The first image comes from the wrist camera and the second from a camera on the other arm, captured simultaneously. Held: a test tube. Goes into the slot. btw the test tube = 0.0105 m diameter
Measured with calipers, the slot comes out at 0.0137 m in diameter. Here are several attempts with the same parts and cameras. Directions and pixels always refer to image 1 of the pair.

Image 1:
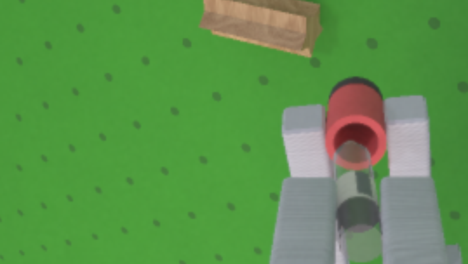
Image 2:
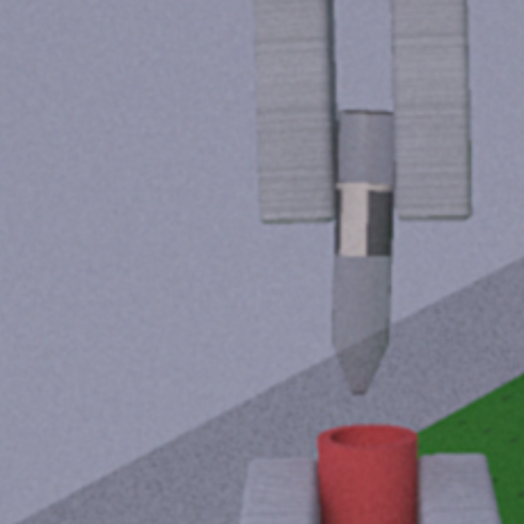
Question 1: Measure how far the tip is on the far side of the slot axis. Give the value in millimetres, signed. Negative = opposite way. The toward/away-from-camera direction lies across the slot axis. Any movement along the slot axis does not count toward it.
-3.2

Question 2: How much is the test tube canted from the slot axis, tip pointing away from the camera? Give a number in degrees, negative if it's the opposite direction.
1

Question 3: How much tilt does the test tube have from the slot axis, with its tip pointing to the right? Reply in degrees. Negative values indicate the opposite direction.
-3

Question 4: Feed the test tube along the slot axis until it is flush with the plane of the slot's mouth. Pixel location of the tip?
(350, 133)

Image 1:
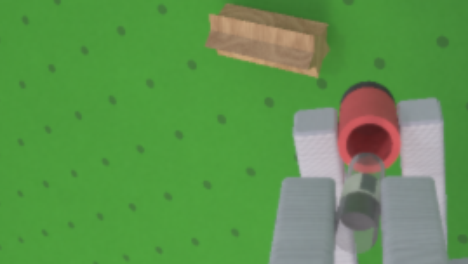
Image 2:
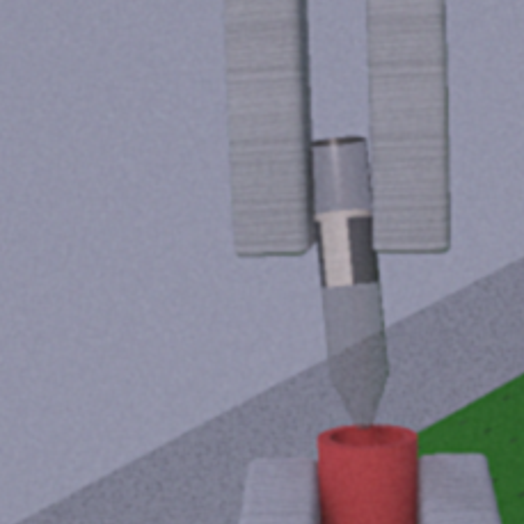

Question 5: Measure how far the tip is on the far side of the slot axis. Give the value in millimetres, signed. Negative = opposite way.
3.5

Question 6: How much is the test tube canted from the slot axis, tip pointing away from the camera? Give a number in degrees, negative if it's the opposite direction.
6

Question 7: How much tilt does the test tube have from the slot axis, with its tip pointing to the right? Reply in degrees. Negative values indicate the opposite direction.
4

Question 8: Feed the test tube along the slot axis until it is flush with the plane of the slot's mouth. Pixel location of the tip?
(368, 155)

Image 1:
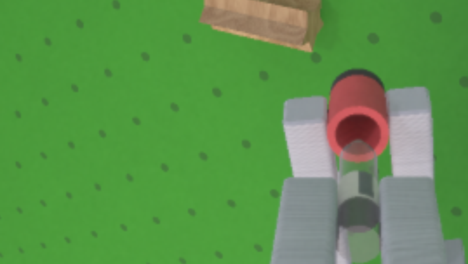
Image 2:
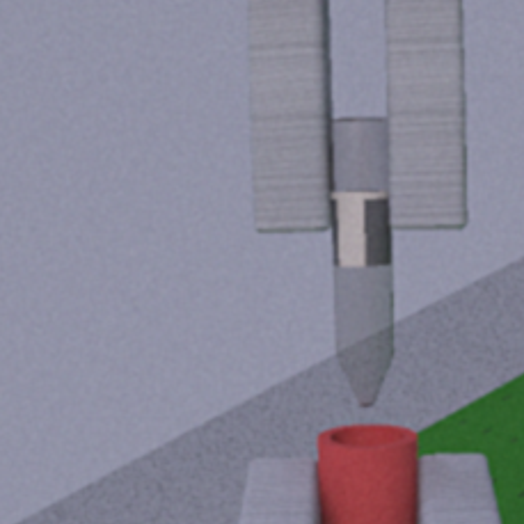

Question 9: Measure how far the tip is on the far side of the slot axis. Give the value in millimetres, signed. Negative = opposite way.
0.0

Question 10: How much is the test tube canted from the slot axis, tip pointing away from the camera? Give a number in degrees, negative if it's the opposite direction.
0

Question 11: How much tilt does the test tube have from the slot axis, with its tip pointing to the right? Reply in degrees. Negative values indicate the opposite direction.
0

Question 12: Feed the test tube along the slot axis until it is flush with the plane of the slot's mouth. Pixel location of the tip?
(358, 134)

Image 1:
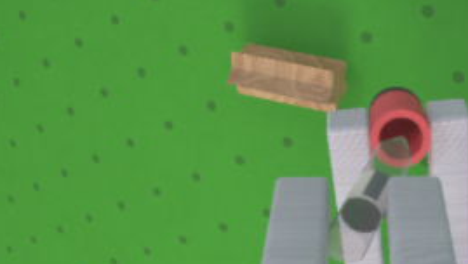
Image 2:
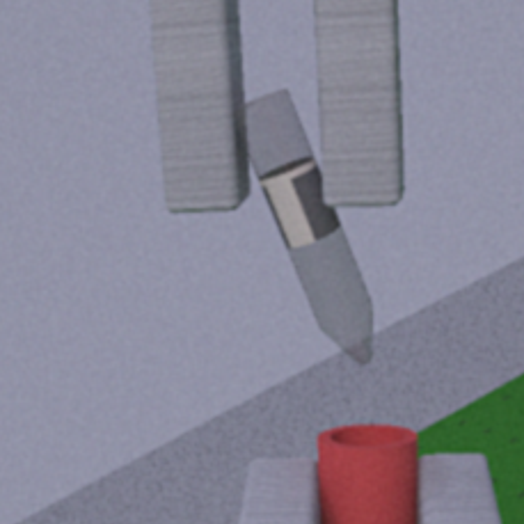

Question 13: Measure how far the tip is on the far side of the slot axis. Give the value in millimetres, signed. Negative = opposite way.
-3.6

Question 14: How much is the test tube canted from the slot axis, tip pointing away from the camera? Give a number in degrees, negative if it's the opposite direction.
-9

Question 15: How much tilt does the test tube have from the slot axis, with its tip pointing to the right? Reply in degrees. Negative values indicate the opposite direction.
20

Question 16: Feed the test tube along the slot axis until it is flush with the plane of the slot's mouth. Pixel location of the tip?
(399, 127)

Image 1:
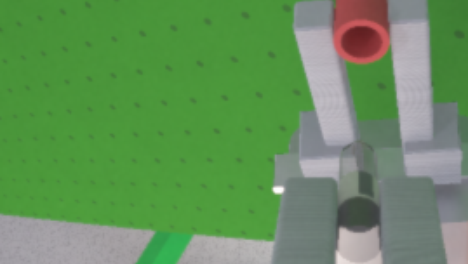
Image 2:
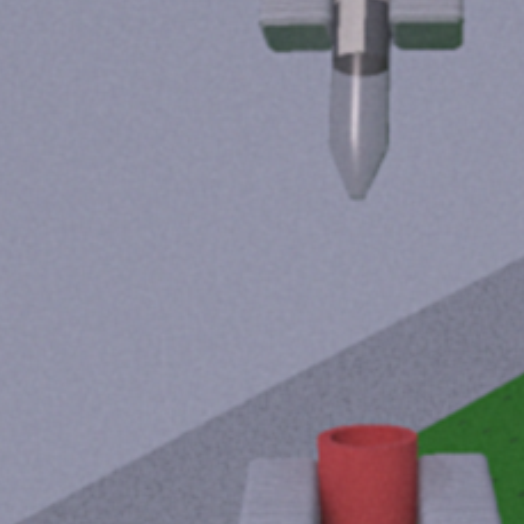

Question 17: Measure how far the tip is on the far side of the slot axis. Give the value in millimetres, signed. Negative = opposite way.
2.5

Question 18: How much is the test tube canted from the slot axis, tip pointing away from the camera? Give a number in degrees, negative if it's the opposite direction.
19

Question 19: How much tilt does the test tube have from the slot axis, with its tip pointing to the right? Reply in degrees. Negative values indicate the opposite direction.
-1

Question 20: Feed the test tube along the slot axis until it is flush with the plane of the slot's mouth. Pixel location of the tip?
(360, 48)
